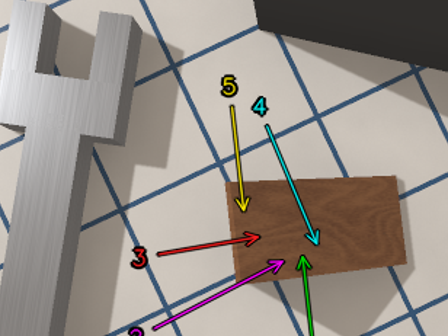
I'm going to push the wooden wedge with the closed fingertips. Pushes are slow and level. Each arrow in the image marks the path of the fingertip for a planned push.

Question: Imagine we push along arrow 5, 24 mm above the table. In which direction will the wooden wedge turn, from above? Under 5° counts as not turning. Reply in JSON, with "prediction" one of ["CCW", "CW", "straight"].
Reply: {"prediction": "CCW"}
